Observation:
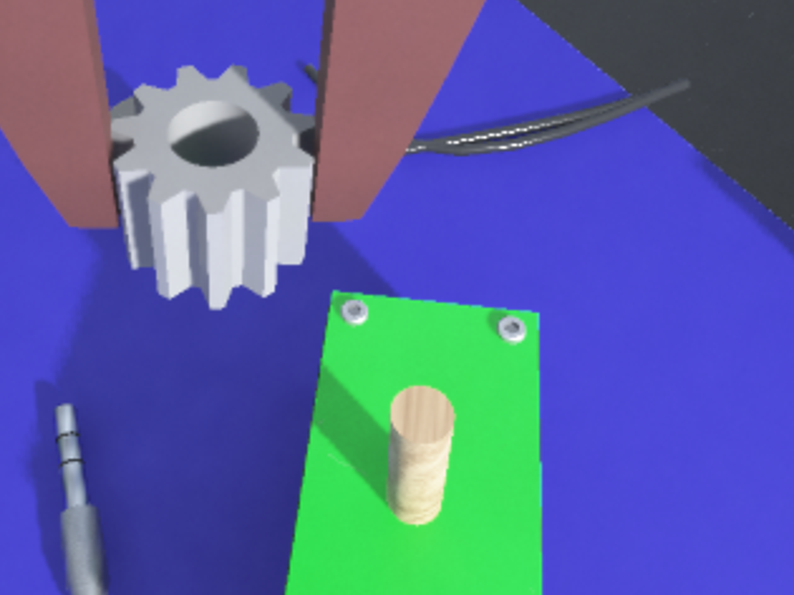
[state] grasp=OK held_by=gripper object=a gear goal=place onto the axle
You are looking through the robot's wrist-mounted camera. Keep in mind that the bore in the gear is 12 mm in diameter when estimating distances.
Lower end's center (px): [215, 230]
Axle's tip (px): [422, 414]
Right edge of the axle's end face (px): [454, 412]
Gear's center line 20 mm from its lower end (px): [213, 136]
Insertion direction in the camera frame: [0.12, 0.65, 0.75]
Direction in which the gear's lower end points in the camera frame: [0.01, 0.66, 0.75]
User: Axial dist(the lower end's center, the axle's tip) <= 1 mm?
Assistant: No
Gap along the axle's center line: 31.1 mm
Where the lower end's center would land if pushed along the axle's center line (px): [238, 340]
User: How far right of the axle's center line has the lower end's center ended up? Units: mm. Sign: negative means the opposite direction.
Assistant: -29.3
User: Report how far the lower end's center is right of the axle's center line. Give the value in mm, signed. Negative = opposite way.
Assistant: -29.3
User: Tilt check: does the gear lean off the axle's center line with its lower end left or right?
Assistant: Left
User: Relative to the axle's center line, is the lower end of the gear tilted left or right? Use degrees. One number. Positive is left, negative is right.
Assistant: 6
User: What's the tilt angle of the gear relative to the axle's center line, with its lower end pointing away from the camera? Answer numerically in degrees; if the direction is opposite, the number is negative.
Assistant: 0
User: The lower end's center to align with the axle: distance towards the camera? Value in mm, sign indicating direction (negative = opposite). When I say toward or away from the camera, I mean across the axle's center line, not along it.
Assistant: 15.3
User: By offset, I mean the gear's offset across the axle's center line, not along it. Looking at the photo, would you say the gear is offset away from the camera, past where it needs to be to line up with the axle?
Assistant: Yes
